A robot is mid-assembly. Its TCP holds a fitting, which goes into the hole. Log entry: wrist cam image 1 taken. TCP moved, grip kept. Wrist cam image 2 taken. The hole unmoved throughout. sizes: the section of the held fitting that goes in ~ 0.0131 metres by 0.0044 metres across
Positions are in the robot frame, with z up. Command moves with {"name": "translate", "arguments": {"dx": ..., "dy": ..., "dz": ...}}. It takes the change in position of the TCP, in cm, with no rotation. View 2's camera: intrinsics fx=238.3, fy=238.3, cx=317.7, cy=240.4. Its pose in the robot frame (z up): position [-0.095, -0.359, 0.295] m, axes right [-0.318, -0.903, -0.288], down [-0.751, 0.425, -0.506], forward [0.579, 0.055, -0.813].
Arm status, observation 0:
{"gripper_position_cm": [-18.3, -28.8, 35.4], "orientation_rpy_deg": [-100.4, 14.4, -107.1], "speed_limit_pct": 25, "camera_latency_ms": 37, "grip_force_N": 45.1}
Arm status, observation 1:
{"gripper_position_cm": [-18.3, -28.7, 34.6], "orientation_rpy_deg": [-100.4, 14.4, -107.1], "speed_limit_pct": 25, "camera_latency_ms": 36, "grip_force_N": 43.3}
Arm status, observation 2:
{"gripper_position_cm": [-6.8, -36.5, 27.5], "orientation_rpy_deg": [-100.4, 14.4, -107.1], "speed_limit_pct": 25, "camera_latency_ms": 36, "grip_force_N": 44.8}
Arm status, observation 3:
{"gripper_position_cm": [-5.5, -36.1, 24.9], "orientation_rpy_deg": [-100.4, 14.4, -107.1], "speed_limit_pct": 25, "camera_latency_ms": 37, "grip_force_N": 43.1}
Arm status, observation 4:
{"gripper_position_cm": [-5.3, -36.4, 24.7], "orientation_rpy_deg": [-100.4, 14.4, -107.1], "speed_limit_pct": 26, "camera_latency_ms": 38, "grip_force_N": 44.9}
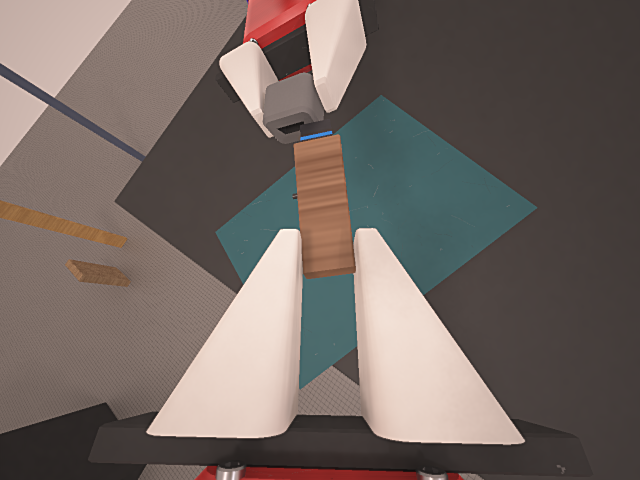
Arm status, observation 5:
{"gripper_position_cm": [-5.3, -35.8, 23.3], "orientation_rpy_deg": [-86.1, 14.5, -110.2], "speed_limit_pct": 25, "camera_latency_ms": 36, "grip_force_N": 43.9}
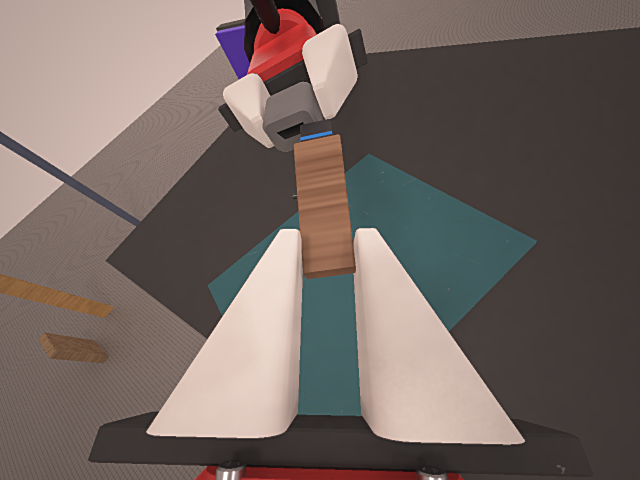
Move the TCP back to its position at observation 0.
{"name": "translate", "arguments": {"dx": -13.0, "dy": 7.0, "dz": 12.1}}

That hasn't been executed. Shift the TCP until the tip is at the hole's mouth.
{"name": "translate", "arguments": {"dx": 0.5, "dy": 1.0, "dz": -0.1}}
